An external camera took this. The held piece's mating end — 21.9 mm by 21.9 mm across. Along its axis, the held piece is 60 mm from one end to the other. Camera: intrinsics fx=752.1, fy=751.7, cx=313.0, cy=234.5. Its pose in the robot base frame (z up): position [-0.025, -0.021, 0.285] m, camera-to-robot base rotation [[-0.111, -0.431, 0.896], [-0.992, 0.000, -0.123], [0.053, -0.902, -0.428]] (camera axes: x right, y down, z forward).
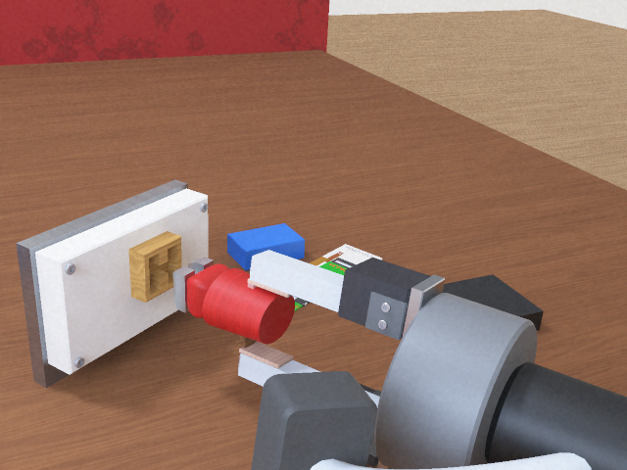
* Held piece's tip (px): [184, 280]
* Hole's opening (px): [164, 269]
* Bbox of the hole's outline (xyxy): [148, 244, 178, 294]
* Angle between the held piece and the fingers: 1°
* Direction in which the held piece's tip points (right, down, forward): [-0.83, -0.28, 0.49]

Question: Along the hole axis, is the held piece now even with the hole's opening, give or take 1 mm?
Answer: No
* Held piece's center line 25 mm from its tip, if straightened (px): [221, 295]
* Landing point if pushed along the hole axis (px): [155, 268]
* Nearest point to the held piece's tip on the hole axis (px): [193, 281]

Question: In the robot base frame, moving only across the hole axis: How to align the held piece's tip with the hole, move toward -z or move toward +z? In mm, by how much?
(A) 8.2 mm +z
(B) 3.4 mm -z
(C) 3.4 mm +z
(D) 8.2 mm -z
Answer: B

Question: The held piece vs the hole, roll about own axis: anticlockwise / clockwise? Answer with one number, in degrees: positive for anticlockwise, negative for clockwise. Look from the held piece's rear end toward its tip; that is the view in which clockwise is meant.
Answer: 0

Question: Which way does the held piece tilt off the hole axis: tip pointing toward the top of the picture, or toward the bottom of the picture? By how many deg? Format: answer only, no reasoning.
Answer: 0°

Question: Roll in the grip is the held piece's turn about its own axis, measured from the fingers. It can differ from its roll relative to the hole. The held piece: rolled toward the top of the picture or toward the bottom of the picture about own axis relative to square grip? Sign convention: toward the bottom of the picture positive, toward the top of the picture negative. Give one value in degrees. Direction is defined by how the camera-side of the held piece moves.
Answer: +9

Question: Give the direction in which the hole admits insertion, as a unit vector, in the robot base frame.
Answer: [0.64, 0.77, 0.00]

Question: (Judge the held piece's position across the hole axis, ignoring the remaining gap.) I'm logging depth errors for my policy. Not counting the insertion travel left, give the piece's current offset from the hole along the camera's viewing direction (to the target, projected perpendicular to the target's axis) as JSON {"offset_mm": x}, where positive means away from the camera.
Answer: {"offset_mm": -7.4}

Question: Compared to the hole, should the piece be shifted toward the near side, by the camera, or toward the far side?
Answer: Toward the far side, 7.4 mm.

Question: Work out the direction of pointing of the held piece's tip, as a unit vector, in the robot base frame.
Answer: [0.65, 0.76, 0.00]
